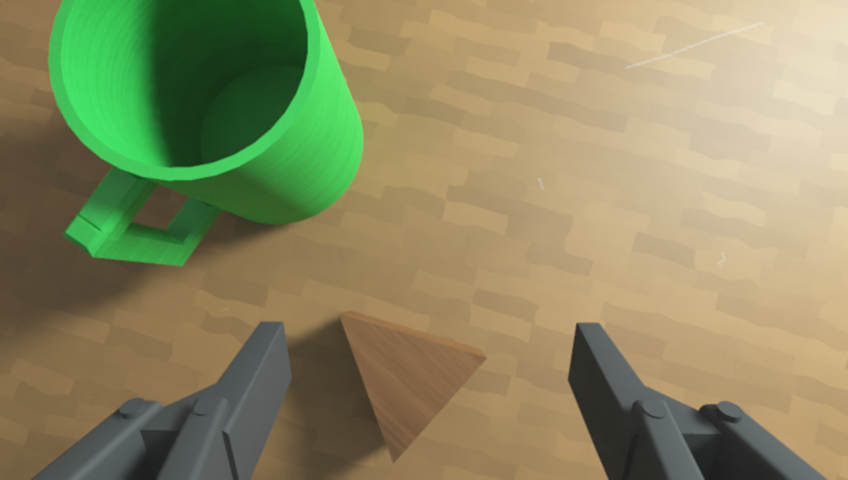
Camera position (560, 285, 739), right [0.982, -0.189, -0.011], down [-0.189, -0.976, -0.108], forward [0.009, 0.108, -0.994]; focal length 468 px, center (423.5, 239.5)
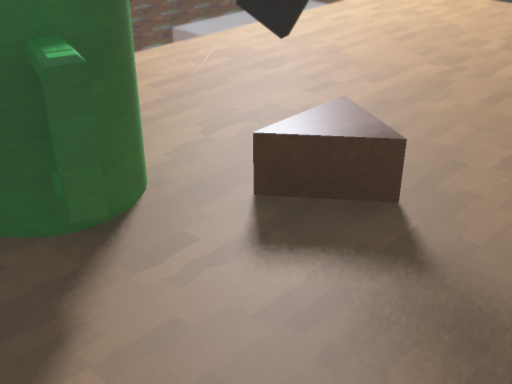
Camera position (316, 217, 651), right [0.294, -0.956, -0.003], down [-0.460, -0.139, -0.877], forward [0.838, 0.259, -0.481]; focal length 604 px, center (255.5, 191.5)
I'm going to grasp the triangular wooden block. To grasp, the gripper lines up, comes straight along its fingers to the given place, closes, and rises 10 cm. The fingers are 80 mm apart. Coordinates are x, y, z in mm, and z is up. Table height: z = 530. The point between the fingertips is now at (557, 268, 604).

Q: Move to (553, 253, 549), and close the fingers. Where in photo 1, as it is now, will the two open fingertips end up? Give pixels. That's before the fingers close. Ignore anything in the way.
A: (327, 372) and (529, 373)

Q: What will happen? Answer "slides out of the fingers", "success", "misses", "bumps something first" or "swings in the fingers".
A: success
